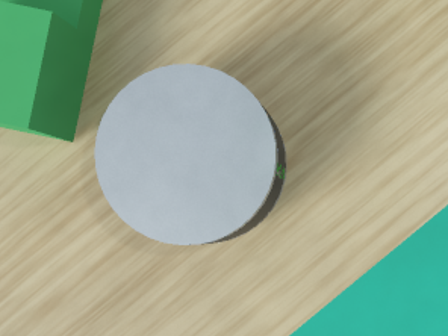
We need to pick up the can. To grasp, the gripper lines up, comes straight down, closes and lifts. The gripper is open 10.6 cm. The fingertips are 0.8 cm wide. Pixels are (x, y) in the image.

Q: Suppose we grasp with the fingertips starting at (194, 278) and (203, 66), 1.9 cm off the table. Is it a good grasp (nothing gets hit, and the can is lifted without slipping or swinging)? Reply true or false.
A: true
